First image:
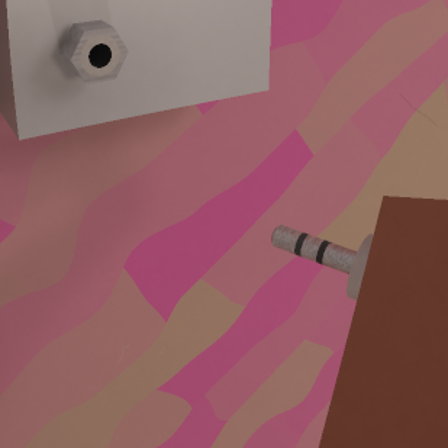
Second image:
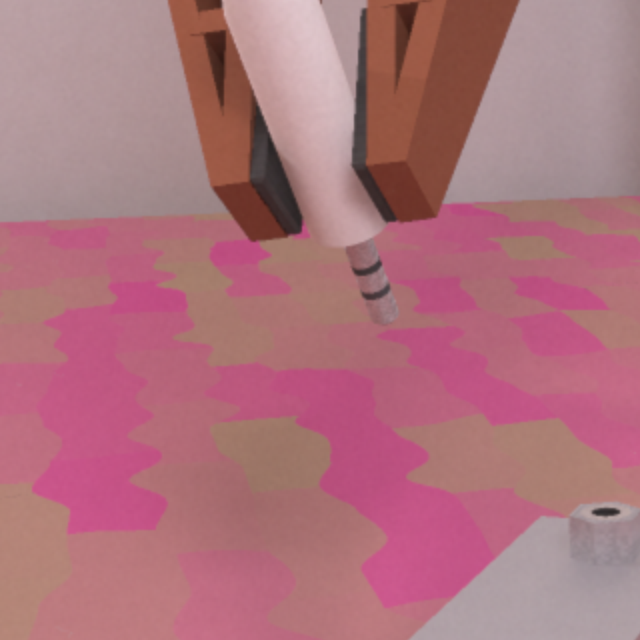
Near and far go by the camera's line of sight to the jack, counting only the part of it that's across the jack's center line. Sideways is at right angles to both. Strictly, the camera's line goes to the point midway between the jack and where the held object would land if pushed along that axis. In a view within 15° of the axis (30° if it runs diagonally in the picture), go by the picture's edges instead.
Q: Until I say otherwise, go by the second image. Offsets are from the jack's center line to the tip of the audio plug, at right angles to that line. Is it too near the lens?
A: Yes
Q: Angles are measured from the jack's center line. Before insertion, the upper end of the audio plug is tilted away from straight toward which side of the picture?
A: Left
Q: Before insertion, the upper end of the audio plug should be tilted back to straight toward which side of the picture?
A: Right
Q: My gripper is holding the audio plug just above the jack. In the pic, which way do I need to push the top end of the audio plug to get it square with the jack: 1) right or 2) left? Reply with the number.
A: 1
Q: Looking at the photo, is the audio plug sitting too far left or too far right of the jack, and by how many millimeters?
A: Too far left, 26.7 mm
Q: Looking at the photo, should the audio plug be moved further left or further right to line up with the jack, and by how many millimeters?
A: Further right, 26.7 mm
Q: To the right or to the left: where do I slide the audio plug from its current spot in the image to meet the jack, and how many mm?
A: To the right, 26.7 mm
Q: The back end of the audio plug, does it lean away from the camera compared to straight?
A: No
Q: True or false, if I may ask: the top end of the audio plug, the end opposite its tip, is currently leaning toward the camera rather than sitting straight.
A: True
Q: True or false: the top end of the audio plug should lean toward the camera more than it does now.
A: False
